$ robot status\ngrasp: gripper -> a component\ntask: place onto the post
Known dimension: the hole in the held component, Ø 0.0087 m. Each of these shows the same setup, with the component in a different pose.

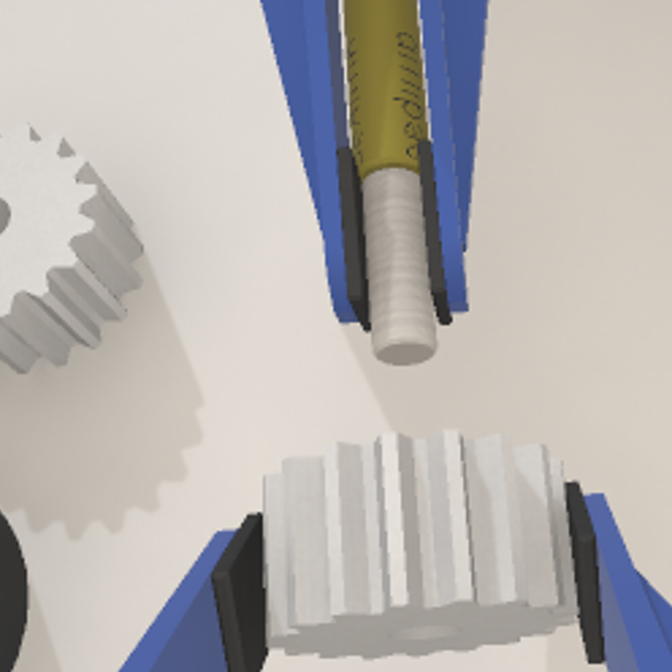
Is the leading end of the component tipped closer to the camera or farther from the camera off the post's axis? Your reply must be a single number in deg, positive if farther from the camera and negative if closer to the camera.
0

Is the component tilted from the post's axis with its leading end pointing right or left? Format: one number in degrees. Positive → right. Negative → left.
0

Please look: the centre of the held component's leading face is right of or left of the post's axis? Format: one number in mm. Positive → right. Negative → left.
0.0
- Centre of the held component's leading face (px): (414, 480)
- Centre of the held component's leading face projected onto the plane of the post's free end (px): (405, 354)

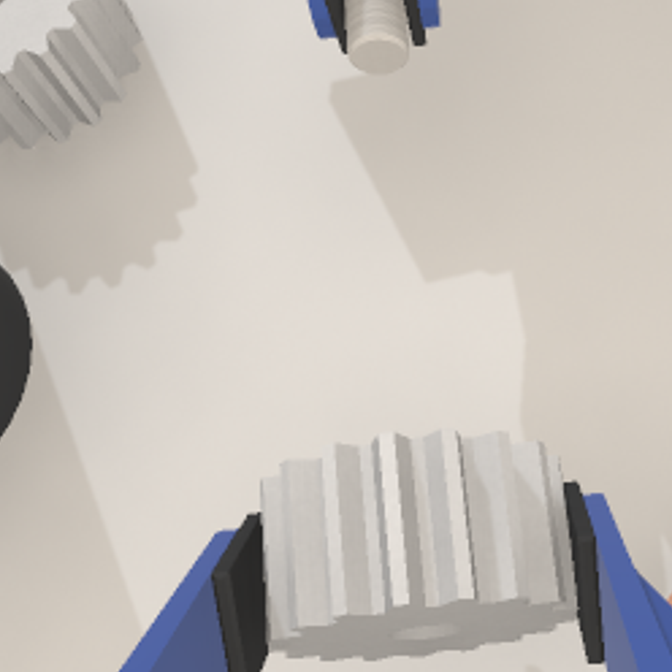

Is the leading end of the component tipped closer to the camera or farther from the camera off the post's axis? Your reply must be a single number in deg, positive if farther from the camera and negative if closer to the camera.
0

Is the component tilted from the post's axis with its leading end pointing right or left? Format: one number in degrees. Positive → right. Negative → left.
-1

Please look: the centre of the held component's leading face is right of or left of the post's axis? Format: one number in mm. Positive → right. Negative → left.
0.4
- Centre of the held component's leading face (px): (412, 480)
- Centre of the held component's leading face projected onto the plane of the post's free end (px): (383, 83)

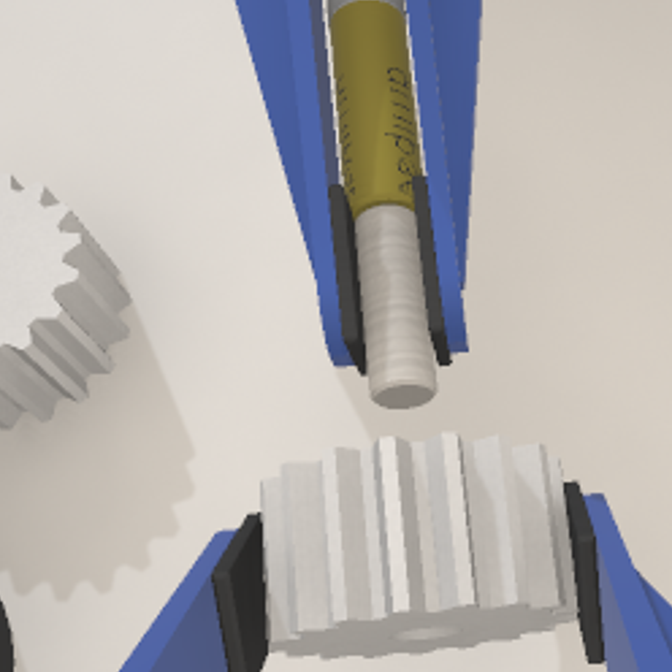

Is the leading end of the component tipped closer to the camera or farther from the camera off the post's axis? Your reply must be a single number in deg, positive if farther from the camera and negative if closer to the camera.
-4

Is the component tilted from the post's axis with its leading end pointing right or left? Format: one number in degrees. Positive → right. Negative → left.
0

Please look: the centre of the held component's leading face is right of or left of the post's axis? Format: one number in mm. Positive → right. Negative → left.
0.0
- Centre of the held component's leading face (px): (412, 480)
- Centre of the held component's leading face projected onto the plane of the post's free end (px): (405, 410)

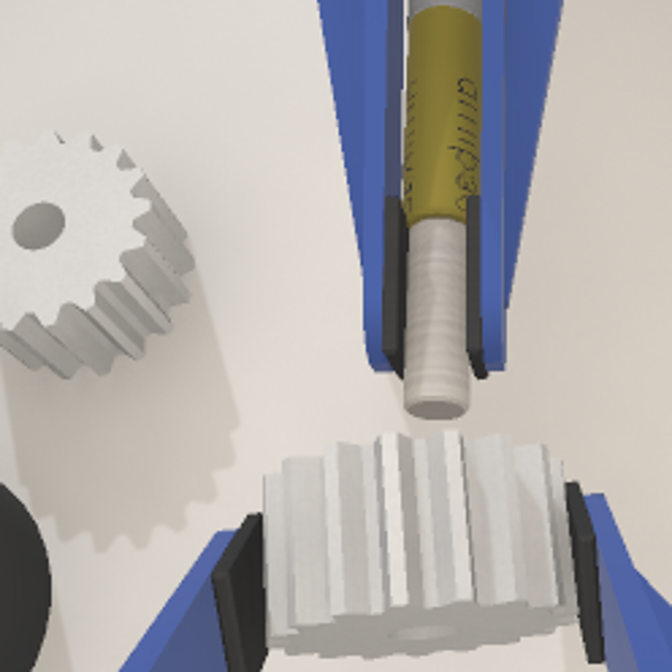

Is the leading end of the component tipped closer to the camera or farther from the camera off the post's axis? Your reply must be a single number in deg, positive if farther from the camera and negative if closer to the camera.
1

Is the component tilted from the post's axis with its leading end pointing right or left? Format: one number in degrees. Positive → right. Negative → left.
-6

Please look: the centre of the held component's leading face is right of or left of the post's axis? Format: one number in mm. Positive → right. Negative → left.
-2.5
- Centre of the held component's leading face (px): (414, 480)
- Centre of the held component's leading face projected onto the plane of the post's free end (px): (416, 411)

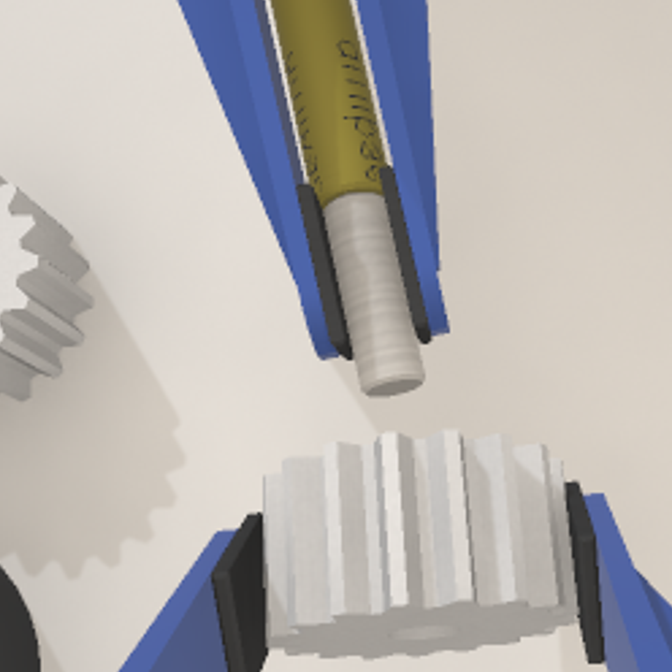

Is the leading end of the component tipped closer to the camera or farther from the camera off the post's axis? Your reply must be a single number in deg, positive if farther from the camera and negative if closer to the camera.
8

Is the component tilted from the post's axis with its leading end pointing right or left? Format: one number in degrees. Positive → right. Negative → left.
8
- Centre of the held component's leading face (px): (414, 480)
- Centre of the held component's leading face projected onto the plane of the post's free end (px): (393, 384)

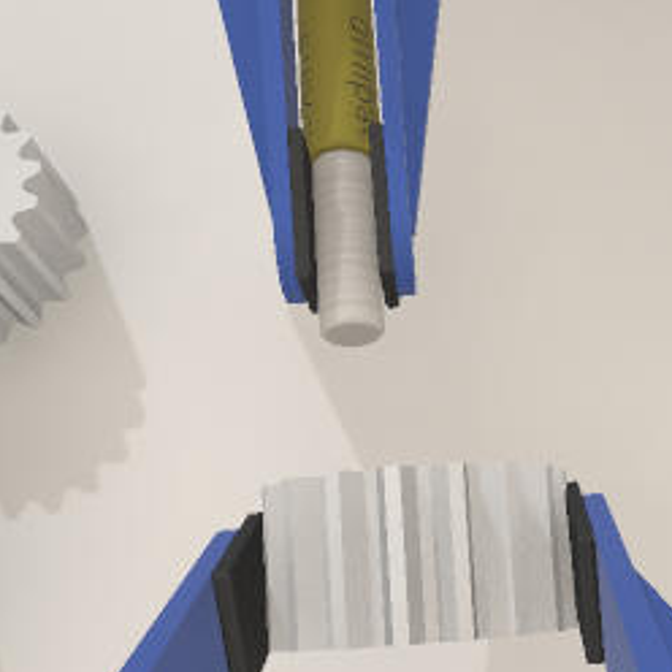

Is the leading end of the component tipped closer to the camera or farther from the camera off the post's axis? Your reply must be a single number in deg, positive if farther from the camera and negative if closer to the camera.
-11

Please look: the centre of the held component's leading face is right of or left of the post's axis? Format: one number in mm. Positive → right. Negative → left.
6.6
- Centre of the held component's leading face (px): (415, 481)
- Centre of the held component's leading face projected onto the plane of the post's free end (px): (404, 325)

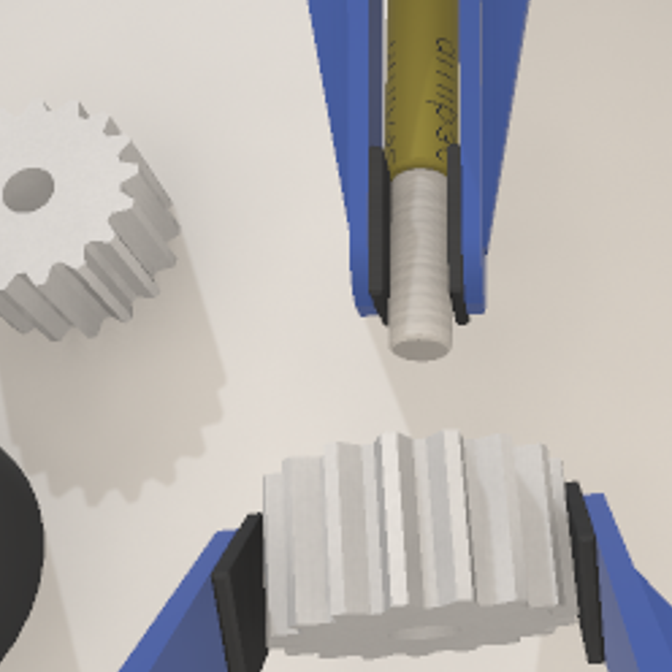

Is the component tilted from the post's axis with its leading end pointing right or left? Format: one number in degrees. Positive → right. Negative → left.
-4

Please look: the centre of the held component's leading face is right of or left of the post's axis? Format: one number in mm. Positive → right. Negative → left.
-0.6
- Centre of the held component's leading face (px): (414, 480)
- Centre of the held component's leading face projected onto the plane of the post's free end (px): (415, 338)
